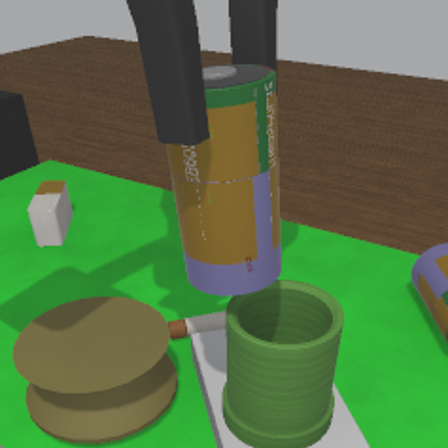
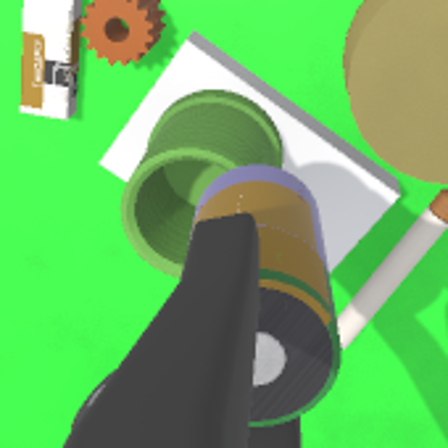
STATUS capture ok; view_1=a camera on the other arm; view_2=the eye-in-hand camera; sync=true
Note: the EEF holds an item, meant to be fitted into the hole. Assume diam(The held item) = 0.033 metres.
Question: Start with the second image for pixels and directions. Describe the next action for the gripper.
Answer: Swing the item's rear end 4° to the left and 3° further from the camera, pivoting on its leading end. Shift the item 17.3 mm to the left and 9.5 mm further from the camera. Then slide it straight in.
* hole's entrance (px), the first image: (284, 310)
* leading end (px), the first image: (234, 271)
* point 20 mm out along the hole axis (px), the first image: (288, 259)
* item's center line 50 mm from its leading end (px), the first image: (219, 118)
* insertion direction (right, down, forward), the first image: [0.00, 0.76, 0.65]
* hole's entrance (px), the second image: (192, 217)
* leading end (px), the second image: (257, 222)
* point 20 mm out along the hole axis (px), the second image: (178, 252)
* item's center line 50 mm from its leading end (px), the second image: (255, 325)
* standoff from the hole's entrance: 10.3 mm
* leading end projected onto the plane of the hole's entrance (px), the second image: (260, 206)
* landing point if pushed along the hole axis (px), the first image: (234, 295)

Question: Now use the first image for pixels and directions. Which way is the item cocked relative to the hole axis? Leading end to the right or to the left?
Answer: right

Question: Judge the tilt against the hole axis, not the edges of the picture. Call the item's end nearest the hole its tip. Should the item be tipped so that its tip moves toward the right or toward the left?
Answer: Its tip should move toward the left.
